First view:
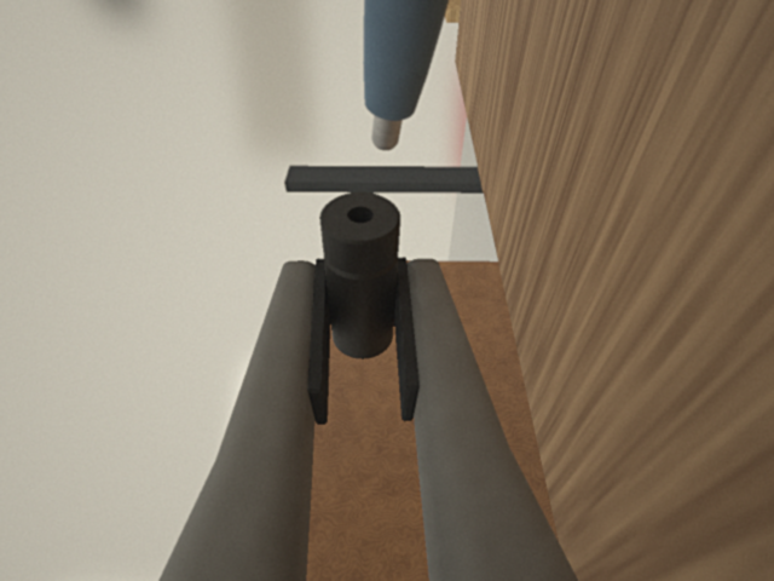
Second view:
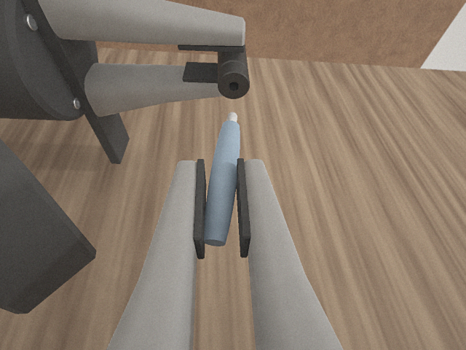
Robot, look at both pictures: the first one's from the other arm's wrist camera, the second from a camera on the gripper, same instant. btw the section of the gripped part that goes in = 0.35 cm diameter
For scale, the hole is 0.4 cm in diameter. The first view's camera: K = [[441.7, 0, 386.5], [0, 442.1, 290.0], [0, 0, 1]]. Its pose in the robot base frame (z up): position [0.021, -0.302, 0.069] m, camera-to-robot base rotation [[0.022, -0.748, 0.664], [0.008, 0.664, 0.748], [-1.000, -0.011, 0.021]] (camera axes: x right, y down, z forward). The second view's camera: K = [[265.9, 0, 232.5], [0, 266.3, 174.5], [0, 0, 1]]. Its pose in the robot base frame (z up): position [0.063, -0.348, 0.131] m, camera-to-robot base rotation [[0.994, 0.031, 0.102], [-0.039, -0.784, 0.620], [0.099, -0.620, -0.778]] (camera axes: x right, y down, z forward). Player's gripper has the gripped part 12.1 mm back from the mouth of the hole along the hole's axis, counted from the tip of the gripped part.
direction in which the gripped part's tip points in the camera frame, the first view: [-0.13, 0.55, 0.82]
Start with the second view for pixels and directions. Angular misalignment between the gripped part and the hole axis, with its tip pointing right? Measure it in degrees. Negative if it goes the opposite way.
8
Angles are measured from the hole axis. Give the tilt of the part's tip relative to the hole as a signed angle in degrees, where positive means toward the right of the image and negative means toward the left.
+8°
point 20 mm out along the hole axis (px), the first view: [357, 77]
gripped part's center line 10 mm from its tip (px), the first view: [395, 67]
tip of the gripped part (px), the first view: [384, 143]
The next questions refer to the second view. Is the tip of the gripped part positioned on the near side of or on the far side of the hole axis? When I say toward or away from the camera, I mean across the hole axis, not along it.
far side
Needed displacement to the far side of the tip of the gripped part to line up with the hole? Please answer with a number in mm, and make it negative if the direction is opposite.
-3.2
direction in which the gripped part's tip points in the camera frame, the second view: [0.10, -0.85, 0.51]
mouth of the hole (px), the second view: [233, 86]
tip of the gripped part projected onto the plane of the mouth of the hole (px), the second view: [231, 93]
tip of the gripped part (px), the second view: [232, 114]
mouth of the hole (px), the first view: [360, 214]
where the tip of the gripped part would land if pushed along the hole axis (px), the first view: [382, 217]
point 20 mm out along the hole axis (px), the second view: [236, 123]
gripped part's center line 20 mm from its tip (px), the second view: [226, 160]
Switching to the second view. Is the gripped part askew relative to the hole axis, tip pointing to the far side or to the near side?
near side
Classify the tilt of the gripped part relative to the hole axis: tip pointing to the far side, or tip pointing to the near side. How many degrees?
5° to the near side
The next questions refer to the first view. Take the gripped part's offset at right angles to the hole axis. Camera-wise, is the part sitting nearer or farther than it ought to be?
nearer
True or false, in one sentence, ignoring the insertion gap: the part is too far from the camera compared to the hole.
False, it is not too far from the camera.
